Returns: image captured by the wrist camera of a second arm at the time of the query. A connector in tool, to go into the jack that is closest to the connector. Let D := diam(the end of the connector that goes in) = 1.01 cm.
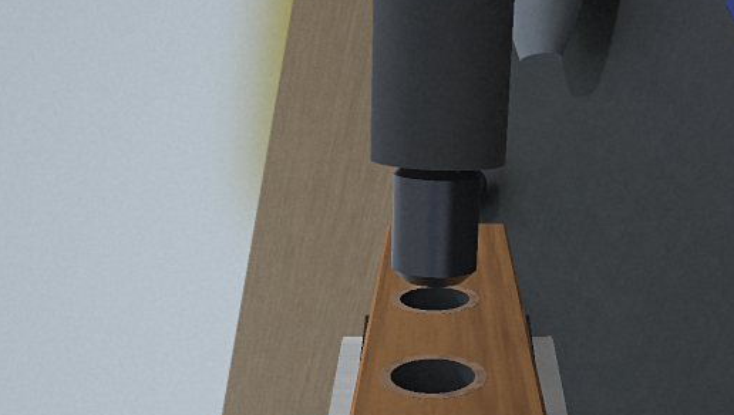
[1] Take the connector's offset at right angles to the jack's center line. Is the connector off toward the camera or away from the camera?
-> away from the camera
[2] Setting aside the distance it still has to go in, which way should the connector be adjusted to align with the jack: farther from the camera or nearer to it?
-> Nearer
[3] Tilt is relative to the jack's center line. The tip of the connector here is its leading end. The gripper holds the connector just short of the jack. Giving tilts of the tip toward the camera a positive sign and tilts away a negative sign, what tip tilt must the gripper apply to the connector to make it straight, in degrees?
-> -4°
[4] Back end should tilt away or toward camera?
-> toward
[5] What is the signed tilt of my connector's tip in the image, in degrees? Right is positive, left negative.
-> -2°
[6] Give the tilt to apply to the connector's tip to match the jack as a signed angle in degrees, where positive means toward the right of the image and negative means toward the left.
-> +2°
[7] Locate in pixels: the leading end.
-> [433, 279]
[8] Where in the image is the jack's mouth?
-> [432, 375]
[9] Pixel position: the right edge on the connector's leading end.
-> [463, 280]
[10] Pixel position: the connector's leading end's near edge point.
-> [433, 287]
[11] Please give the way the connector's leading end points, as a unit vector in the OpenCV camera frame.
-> [-0.04, 0.96, 0.28]
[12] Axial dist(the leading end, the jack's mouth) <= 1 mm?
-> No
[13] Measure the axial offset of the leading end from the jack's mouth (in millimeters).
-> 11.6
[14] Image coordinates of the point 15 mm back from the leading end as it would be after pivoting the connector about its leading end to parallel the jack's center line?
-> [432, 154]
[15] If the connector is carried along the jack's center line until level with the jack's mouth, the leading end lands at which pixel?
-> [434, 369]
